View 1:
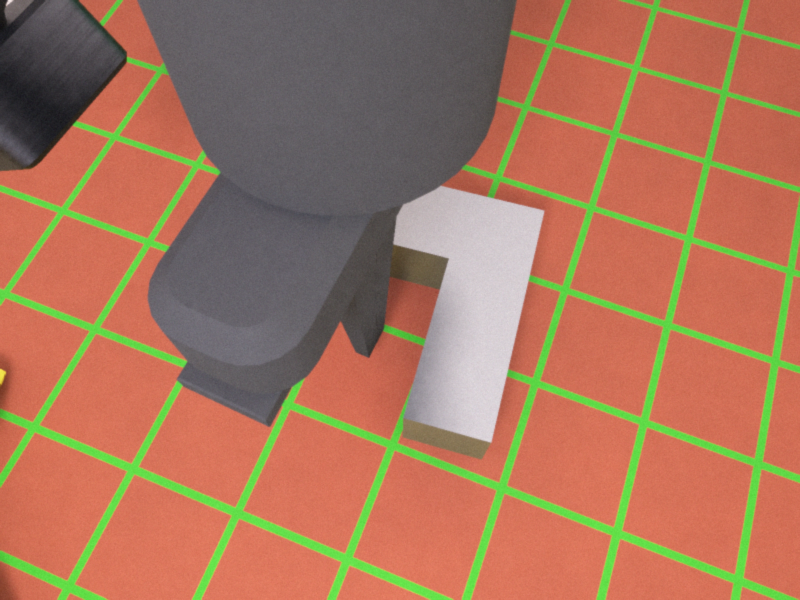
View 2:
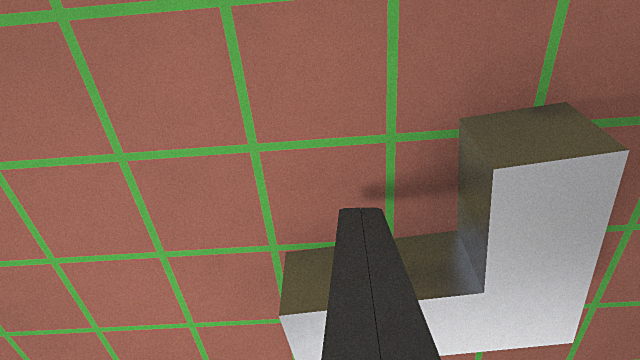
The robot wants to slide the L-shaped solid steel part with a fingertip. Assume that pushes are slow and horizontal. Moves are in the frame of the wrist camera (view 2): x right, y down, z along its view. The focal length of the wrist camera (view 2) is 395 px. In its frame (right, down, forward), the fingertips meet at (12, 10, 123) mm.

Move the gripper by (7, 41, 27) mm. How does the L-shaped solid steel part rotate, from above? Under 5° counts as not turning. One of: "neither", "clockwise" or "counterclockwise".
counterclockwise

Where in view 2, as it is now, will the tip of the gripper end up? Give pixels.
(370, 314)

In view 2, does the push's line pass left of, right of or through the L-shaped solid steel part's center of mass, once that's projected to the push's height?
Left of it
